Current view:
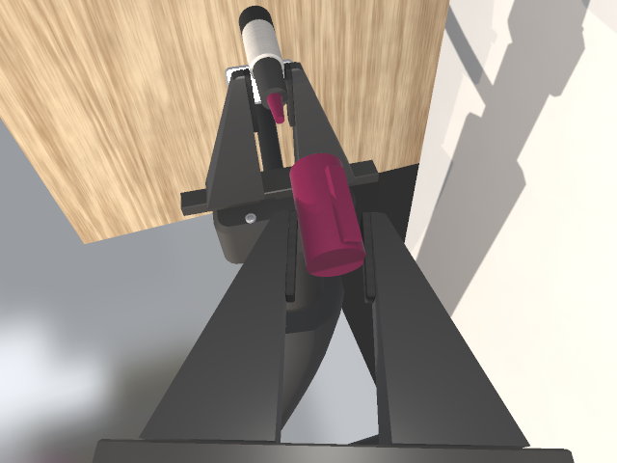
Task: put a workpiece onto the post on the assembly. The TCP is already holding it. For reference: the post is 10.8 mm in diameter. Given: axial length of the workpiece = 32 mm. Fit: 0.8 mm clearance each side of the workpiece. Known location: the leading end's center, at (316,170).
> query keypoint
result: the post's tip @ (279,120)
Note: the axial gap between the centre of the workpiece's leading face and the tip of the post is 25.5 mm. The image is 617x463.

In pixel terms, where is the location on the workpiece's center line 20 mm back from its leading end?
(328,226)
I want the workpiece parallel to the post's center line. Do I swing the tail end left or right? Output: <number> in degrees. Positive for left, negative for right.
-3
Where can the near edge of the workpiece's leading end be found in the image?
(312,153)
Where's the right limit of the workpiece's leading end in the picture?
(342,164)
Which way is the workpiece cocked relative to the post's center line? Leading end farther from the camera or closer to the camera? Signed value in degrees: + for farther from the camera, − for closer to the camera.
1
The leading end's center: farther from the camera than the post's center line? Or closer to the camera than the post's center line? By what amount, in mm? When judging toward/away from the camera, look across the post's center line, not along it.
1.5 mm closer
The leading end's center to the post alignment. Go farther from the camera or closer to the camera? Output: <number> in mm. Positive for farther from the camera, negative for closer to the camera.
1.5
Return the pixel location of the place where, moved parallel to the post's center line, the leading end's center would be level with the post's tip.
(299,111)
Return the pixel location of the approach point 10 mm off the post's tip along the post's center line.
(285,142)
